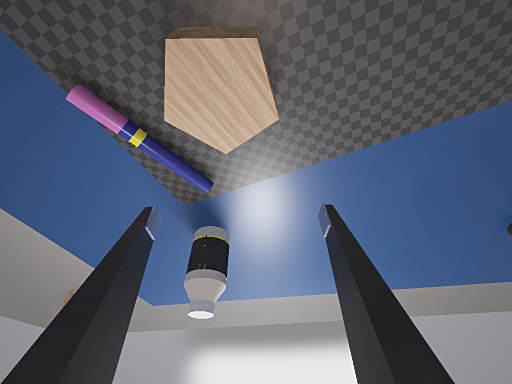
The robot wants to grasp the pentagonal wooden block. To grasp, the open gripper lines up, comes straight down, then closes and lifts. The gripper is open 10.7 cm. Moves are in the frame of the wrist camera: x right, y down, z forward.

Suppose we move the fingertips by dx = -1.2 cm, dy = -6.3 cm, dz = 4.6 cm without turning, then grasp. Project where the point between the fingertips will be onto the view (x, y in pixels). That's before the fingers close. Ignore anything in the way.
[230, 134]

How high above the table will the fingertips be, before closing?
1.7 cm

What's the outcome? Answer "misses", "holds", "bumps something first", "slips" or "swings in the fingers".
slips
